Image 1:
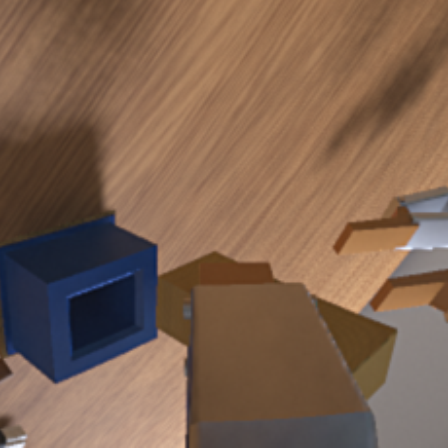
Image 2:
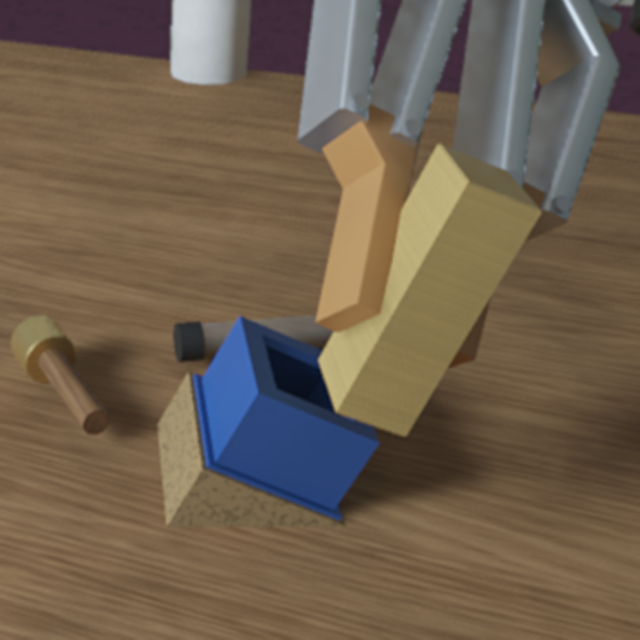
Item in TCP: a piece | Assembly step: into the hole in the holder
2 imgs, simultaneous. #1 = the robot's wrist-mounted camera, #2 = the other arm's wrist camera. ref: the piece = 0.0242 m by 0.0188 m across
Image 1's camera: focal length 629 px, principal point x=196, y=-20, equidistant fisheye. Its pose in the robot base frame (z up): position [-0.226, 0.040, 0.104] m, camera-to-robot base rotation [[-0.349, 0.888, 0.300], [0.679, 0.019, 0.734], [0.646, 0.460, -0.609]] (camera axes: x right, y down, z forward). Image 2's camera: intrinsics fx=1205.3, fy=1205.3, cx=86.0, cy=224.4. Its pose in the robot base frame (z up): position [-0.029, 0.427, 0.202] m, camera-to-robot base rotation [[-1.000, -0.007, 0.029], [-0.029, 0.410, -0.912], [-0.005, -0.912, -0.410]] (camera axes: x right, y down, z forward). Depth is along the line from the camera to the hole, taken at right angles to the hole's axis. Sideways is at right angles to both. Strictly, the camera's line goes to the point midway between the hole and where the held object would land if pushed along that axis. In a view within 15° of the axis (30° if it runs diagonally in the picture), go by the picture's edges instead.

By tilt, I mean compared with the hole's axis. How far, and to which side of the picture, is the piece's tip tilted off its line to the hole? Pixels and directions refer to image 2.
3° to the right
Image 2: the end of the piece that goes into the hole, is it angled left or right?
right
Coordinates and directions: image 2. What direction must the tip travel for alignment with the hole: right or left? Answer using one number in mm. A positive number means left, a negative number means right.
14.4
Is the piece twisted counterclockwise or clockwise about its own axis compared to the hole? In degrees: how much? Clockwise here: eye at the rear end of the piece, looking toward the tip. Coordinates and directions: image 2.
0°
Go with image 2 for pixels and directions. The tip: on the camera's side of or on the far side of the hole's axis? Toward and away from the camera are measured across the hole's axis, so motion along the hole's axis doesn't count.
camera's side
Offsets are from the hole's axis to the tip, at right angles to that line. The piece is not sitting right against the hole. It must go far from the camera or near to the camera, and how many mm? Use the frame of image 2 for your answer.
Far from the camera, by 17.4 mm.
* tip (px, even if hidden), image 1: x=184, y=288
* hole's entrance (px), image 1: x=107, y=314
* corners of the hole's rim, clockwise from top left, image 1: x=72, y=300, x=138, y=274, x=139, y=326, x=75, y=354
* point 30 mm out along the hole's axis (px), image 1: x=179, y=357
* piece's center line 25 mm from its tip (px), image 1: x=248, y=321
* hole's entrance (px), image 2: x=306, y=376
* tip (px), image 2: x=359, y=398
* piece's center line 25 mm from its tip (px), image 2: x=407, y=317
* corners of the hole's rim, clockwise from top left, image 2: x=268, y=339, x=329, y=365, x=346, y=414, x=281, y=387
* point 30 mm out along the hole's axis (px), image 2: x=363, y=286
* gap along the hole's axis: 10.2 mm
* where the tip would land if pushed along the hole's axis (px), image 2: x=339, y=429
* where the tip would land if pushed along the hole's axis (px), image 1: x=161, y=276
